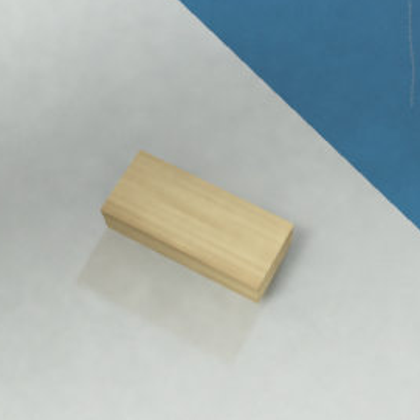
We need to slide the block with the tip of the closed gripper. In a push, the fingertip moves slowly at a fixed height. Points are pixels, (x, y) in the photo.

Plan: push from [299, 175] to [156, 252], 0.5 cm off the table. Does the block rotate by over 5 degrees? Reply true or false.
true
